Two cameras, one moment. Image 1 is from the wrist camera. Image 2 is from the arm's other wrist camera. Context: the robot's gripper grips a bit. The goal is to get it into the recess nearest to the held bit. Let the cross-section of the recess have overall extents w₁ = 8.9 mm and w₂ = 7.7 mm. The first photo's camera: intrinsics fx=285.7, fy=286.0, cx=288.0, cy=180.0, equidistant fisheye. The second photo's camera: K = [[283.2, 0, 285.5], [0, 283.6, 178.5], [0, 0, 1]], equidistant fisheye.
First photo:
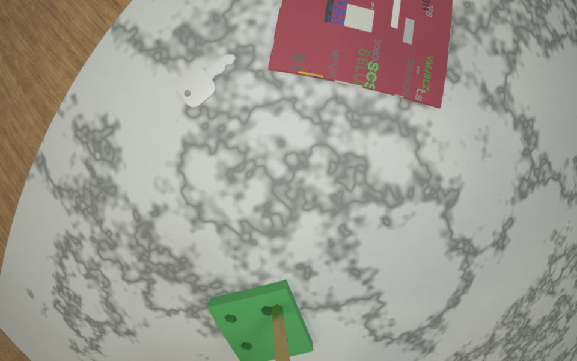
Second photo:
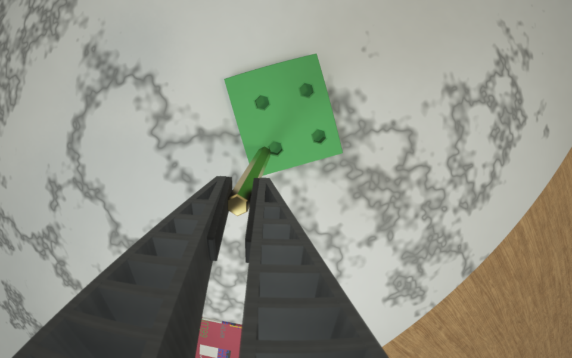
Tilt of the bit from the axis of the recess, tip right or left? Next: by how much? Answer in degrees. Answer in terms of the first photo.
left, 5°
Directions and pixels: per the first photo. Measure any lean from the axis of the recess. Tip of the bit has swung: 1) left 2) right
1
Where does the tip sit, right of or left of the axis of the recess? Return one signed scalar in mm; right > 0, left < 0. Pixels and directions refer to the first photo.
6
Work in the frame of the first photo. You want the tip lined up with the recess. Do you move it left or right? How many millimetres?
left, 6 mm
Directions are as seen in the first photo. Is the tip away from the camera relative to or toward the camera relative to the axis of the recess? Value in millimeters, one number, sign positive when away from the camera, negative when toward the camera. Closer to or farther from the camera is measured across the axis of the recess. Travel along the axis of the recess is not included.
-3
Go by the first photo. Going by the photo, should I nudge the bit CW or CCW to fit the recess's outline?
Nudge it 19° CCW.
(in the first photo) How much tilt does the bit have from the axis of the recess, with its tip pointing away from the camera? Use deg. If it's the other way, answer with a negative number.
5
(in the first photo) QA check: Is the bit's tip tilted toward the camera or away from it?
The tip is tilted 5° away from the camera.
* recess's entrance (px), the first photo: [267, 311]
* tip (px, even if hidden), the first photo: [277, 309]
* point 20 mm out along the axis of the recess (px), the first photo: [265, 331]
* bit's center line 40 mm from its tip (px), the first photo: [281, 348]
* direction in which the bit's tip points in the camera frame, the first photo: [-0.09, -0.15, 0.99]
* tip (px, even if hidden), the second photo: [264, 152]
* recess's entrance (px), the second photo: [275, 148]
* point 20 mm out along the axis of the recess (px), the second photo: [275, 153]
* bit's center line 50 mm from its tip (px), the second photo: [250, 179]
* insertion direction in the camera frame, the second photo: [-0.04, -0.24, 0.97]
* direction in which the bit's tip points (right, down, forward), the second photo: [0.05, -0.31, 0.95]
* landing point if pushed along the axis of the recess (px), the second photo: [264, 152]
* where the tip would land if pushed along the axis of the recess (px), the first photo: [277, 308]
